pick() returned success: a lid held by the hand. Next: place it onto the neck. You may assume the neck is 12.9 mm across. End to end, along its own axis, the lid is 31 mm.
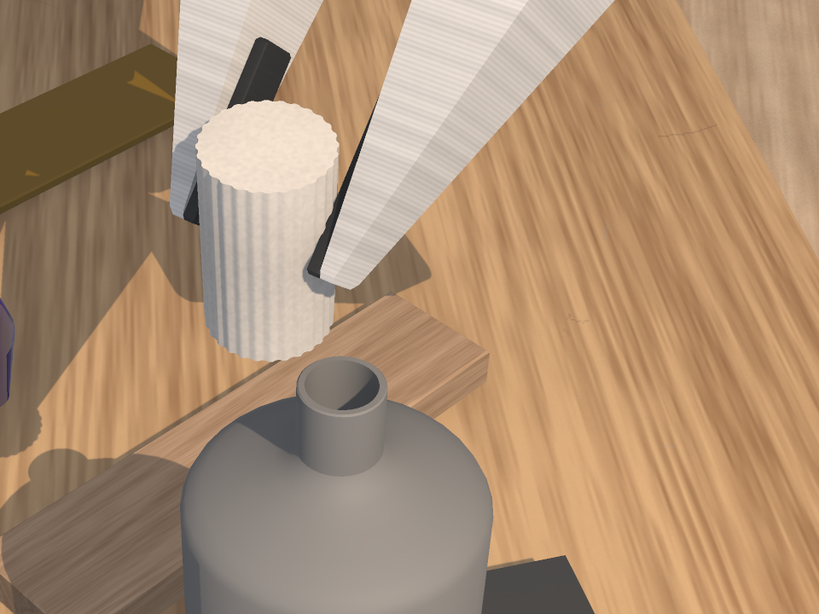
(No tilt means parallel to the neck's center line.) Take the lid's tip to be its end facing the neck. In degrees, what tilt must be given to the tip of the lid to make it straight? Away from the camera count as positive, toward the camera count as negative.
-7°

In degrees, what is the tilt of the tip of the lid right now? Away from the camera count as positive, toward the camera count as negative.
+7°

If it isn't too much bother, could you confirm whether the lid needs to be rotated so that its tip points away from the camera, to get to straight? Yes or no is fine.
No

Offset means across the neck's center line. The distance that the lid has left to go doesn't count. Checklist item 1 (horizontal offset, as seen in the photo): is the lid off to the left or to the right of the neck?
Left

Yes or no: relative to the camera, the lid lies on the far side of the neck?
Yes

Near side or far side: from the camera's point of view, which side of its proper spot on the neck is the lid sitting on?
Far side

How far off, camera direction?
6 mm too far from the camera.
